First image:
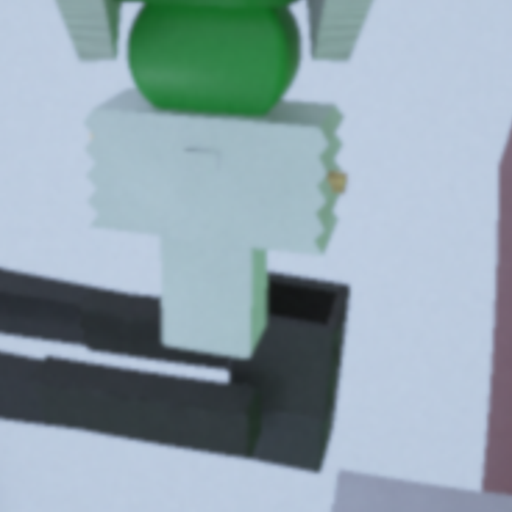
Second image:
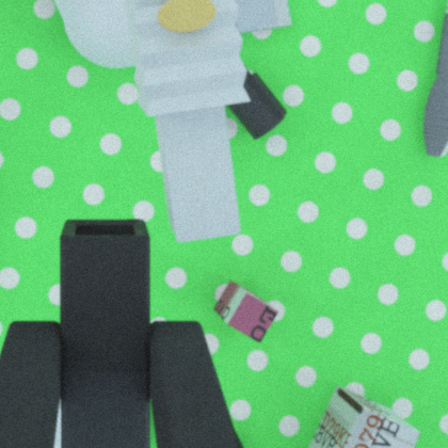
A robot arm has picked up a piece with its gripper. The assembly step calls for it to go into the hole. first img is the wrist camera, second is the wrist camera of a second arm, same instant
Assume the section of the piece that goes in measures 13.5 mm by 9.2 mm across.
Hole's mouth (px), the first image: (292, 297)
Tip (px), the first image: (215, 337)
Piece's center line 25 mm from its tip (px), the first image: (215, 186)
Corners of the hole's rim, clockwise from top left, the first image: (258, 274), (338, 287), (327, 322), (243, 307)
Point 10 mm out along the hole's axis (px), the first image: (295, 248)
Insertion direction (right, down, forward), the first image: [0.00, 0.87, 0.49]
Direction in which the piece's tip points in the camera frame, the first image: [0.00, 0.94, 0.35]
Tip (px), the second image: (203, 229)
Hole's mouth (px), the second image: (105, 226)
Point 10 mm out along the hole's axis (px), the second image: (104, 165)
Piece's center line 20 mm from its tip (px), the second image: (185, 97)
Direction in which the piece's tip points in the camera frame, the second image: [0.15, 0.98, 0.12]
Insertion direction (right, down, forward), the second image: [0.00, 1.00, 0.08]
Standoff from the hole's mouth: 0.1 cm
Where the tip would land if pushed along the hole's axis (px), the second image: (203, 236)
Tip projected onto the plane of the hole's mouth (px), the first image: (215, 342)

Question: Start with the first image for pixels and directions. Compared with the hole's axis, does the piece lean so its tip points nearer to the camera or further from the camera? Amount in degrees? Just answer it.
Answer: 9° nearer

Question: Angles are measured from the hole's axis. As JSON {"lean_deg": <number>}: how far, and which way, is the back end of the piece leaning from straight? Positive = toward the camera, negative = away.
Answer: {"lean_deg": -9}

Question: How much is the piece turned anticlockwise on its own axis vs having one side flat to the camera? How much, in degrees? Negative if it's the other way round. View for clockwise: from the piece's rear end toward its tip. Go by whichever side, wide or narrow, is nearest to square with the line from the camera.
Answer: -17

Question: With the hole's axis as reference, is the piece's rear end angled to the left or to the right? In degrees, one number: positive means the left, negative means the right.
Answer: 1

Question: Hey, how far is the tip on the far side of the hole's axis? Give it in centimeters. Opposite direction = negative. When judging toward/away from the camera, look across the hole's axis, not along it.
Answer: -1.2

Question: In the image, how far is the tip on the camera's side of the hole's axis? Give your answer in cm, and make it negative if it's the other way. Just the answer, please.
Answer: 1.2

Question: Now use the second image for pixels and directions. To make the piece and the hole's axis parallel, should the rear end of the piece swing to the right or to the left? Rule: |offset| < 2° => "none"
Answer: Right
